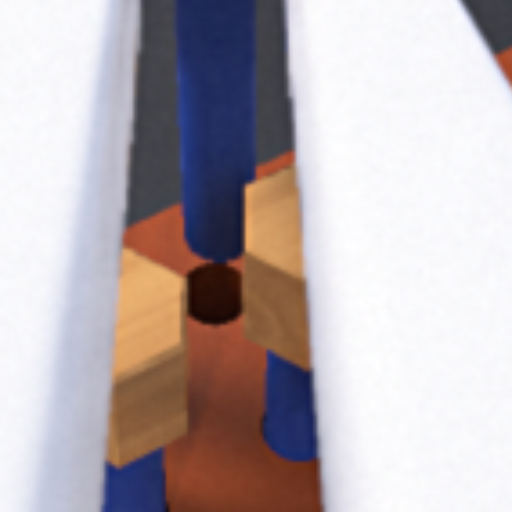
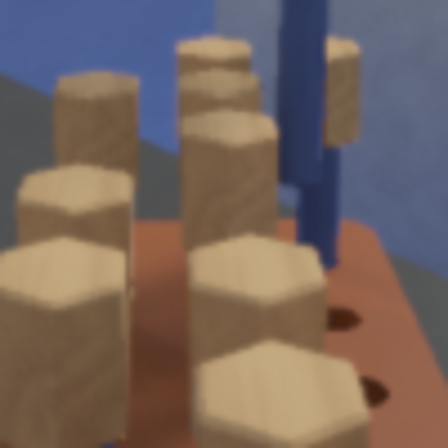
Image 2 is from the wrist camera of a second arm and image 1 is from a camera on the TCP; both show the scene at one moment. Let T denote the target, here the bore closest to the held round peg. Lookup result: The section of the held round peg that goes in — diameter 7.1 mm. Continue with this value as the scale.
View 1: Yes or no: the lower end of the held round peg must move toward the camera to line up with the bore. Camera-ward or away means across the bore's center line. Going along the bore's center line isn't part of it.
no

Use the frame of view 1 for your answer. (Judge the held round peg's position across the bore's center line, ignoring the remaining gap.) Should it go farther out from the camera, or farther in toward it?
Farther out from the camera, 6.5 mm.

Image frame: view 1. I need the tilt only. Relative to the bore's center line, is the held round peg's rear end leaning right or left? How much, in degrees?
1° left

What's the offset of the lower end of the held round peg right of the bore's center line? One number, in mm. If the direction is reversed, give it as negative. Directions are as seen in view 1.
0.5

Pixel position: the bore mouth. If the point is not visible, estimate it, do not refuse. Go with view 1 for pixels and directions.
[215, 293]

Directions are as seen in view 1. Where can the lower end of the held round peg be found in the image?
[220, 234]

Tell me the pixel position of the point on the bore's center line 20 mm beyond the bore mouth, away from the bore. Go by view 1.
[215, 184]

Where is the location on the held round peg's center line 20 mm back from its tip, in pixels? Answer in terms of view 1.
[217, 103]

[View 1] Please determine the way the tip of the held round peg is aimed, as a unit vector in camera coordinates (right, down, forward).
[0.01, 0.75, 0.66]

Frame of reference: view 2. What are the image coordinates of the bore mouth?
[335, 318]

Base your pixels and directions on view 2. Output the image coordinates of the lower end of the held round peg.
[296, 179]

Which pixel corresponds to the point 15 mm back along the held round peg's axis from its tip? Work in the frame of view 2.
[300, 81]

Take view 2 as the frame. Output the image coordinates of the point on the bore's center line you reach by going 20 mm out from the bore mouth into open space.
[339, 192]

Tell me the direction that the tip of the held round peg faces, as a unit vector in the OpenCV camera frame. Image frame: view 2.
[-0.02, 0.98, 0.21]

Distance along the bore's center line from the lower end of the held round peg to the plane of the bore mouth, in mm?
21.1 mm

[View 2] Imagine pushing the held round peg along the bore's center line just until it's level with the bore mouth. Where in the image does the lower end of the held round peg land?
[294, 310]

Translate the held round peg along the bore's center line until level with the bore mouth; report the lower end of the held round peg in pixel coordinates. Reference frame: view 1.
[219, 348]
